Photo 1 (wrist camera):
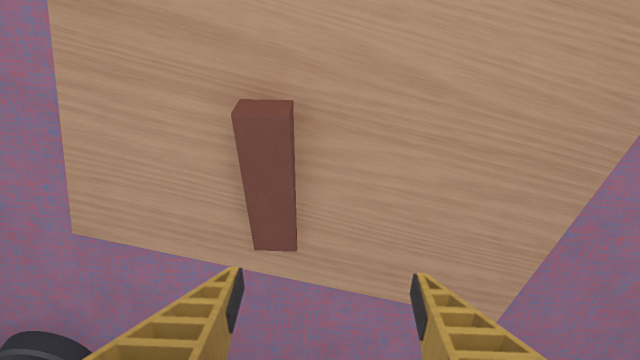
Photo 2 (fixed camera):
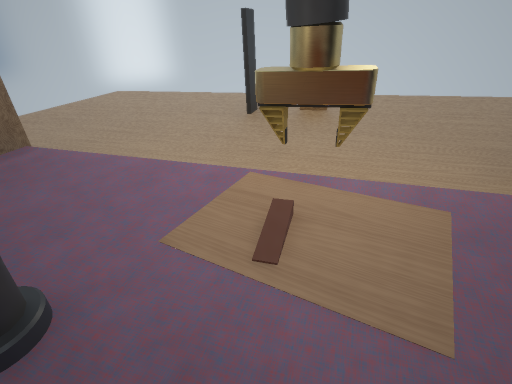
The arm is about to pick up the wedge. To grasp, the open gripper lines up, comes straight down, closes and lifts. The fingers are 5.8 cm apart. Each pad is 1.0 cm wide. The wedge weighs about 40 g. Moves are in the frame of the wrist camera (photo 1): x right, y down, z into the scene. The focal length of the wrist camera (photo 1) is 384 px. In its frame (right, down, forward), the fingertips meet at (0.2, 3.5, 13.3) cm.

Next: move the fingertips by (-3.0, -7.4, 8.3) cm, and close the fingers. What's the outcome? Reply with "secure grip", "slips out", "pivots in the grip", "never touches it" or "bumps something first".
secure grip

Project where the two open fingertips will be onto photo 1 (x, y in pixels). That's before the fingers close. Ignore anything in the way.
(219, 109) and (321, 112)

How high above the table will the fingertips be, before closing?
0.9 cm

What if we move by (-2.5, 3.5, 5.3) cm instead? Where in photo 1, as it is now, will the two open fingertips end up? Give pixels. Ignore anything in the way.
(214, 322) and (333, 327)

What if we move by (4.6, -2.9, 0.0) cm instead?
(375, 194) and (544, 199)

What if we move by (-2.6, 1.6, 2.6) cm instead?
(194, 301) and (334, 306)

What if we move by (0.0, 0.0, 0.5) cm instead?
(246, 274) and (407, 279)
